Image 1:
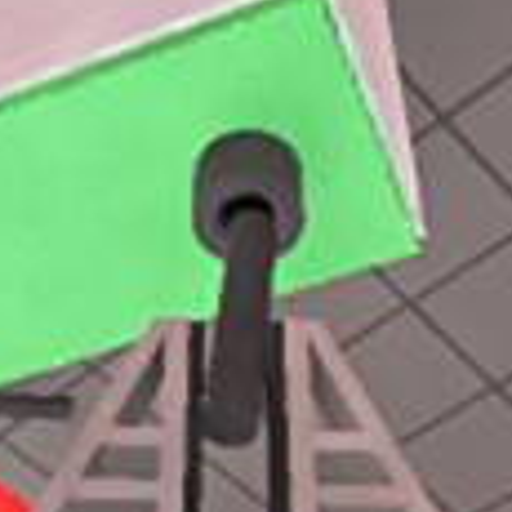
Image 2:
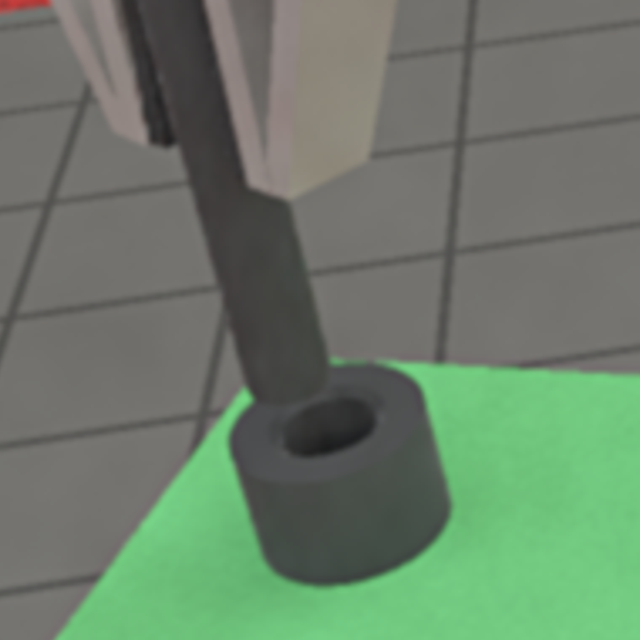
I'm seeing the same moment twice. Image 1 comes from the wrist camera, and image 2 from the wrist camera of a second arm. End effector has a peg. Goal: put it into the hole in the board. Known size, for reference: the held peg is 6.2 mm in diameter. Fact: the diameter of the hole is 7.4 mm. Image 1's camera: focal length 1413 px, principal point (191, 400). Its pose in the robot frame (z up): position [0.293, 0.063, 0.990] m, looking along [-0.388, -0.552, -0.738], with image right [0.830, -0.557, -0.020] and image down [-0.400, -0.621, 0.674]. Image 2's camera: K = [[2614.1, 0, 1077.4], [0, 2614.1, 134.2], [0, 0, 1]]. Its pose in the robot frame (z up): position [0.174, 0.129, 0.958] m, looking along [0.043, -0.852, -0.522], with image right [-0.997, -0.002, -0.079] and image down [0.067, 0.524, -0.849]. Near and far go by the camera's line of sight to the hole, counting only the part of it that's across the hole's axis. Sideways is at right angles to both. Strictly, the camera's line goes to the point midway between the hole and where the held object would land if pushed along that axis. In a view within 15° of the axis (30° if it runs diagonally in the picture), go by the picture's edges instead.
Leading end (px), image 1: (253, 232)
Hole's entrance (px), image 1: (248, 220)
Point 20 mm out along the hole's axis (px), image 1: (250, 320)
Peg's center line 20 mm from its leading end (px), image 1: (241, 332)
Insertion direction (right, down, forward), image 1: [0.02, -0.67, 0.74]
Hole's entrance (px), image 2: (327, 420)
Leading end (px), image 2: (289, 377)
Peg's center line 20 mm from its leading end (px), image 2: (229, 155)
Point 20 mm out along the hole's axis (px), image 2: (262, 195)
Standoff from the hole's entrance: 5.0 mm
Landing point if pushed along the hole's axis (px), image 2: (305, 431)
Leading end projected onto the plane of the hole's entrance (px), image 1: (252, 209)
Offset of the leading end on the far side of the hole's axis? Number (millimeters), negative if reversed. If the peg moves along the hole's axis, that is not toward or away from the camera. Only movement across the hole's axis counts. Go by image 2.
-0.5
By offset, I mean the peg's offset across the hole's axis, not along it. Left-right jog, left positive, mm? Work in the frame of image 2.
-1.7 mm
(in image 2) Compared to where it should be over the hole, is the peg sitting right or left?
left
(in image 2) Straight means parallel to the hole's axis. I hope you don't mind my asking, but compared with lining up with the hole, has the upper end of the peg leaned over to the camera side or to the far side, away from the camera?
Camera side
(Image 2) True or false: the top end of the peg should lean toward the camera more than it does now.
False
